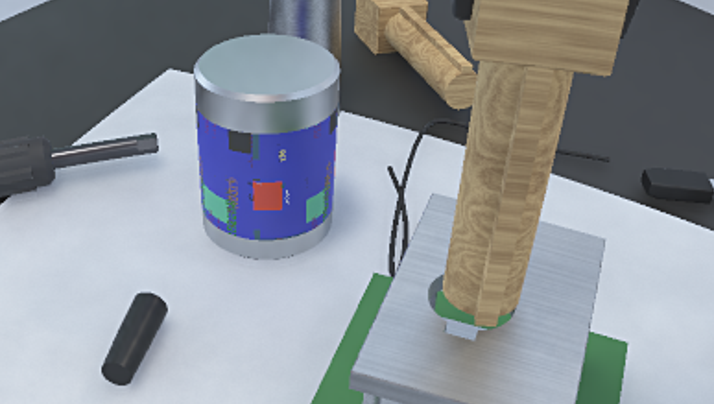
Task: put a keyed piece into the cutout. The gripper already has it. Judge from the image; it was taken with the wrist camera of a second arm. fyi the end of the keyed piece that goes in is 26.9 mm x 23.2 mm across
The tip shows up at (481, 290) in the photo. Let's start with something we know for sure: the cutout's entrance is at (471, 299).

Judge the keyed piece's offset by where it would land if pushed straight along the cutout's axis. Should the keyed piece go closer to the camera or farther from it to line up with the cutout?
Closer

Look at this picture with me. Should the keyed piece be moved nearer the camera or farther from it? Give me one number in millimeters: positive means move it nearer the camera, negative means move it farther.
+4.0 mm

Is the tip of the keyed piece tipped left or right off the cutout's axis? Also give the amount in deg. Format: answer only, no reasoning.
0 degrees

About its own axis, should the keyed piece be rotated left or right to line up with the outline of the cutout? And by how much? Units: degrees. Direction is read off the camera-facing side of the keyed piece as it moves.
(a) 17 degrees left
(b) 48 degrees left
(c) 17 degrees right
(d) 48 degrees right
a

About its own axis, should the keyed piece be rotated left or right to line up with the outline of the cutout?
left

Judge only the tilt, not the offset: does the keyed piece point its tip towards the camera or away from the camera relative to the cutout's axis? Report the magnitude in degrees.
towards, 1 degree

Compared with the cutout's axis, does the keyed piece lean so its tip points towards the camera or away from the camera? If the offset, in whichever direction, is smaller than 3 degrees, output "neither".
neither
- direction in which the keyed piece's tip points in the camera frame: [-0.05, 0.65, 0.76]
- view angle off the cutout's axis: 49 degrees

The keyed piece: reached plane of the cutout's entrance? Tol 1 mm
yes
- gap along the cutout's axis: 0.4 mm
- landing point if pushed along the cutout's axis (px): (481, 291)
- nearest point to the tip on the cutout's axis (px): (472, 298)
